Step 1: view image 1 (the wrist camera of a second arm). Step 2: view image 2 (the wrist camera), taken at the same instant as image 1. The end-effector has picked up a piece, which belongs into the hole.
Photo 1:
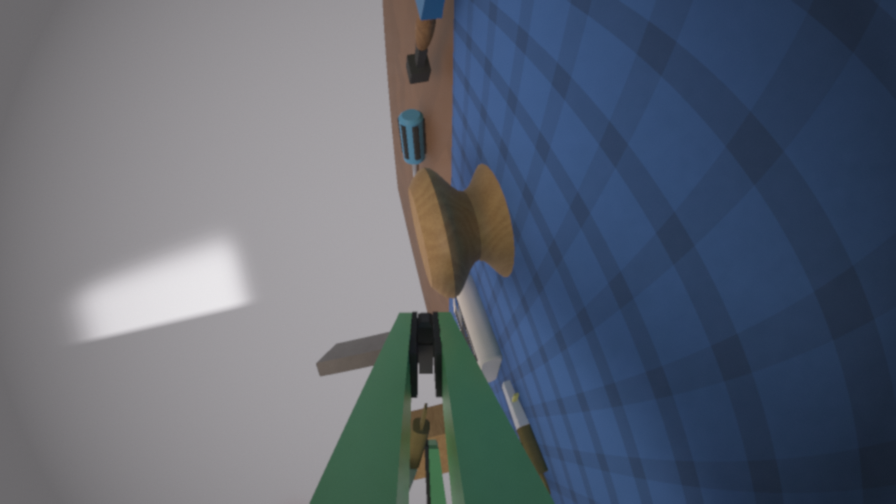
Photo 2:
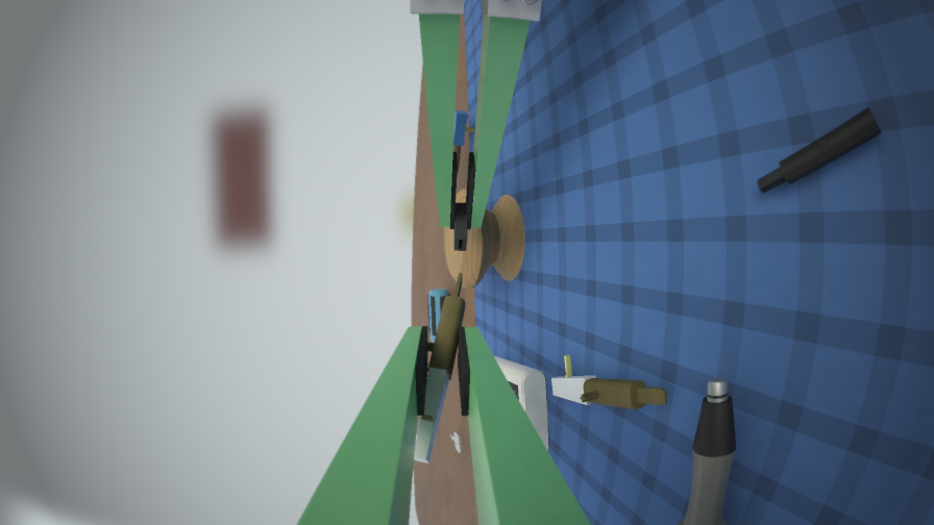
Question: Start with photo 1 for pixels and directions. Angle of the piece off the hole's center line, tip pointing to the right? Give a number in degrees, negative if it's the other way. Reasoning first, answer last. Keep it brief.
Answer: Tip at (426, 406)
50 mm back along its center line: (410, 467)
If it were straight, that would be at (428, 468)
The difference has a component of 18.0 px to the left
At about 1.9 px/mm, that's 18.0 / 1.9 = 9.5 mm
Its rear end leans asin(9.5 / 50) = 11° that way, so its tip points to the right
So: 11
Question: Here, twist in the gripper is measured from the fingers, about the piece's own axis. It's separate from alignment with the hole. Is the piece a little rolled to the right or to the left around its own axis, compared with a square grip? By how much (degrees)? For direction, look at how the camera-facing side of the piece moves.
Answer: Left, 4°
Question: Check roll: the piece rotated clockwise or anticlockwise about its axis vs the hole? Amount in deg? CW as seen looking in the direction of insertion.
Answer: Anticlockwise, 4°
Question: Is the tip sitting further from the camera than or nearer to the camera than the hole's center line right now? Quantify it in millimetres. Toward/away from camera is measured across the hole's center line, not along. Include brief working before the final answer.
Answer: Photo 1: tip at (426, 406), hole at (426, 367)
Photo 2: tip at (461, 275), hole at (460, 244)
Let g be the gap along the axis, d the offset away from photo 1's camera, and s the offset to the right in photo 1
s ≈ -0.3 mm
In photo 1 it looks 17.6 mm out along the axis: 0.78 g - 0.63 d = 17.6
In photo 2 it looks 12.9 mm out along the axis: 0.75 g + 0.66 d + 0.04 s = 12.9
Solving: g = 20.0 mm, d = -3.2 mm
So: Nearer, 3.2 mm
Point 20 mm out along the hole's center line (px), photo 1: (426, 401)
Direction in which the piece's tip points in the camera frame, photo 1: [0.21, -0.93, -0.32]
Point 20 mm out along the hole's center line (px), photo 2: (461, 280)
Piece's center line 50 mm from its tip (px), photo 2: (435, 392)
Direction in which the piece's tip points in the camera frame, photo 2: [0.16, -0.77, 0.62]
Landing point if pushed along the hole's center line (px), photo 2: (460, 239)
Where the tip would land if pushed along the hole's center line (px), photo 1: (425, 372)
